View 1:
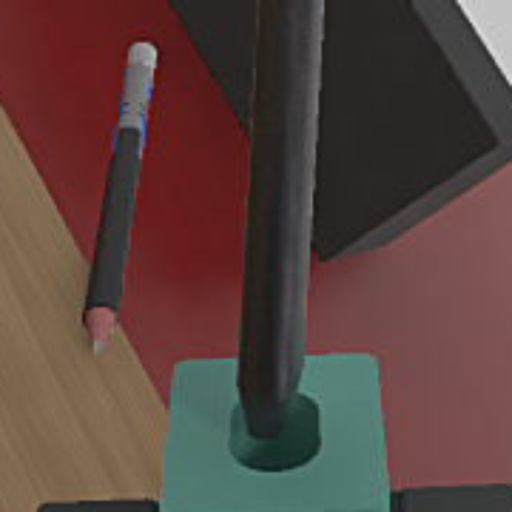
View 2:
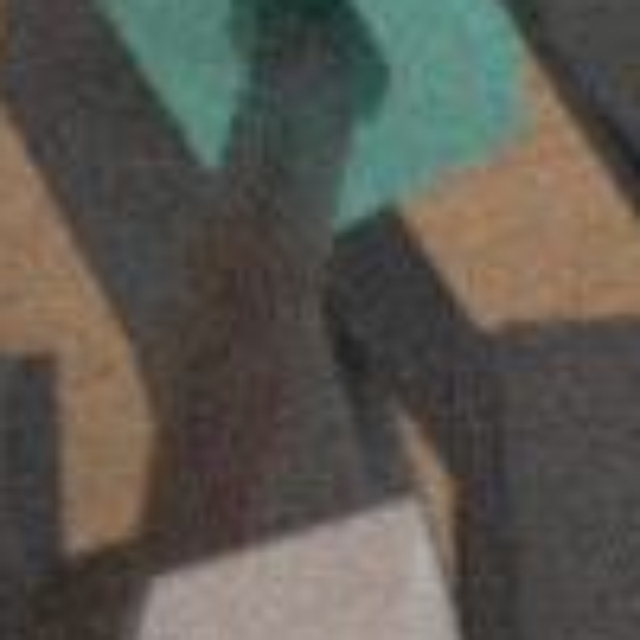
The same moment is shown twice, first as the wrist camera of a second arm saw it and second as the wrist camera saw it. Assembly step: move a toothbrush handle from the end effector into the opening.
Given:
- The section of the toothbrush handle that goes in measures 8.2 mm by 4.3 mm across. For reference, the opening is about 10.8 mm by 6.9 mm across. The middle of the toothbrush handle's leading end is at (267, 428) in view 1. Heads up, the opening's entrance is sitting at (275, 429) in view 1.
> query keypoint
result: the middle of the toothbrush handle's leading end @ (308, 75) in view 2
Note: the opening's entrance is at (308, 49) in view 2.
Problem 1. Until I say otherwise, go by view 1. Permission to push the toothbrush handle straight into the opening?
Not yet. Tilt the toothbrush handle's back end 5 degrees left and 14 degrees towards the camera, pivoting on its leading end. Turn it 12 degrees counterclockwise, as seen from its back end. Shift the toothbrush handle 1.0 mm away from the camera. Then slide it straight in.
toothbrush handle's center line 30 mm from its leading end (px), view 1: (289, 35)
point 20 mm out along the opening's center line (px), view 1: (267, 191)
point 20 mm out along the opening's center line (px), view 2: (302, 242)
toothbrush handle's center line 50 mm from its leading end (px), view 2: (232, 363)
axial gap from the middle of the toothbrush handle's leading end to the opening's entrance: 0.8 mm
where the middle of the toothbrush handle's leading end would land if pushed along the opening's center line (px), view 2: (308, 68)
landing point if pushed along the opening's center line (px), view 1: (267, 437)
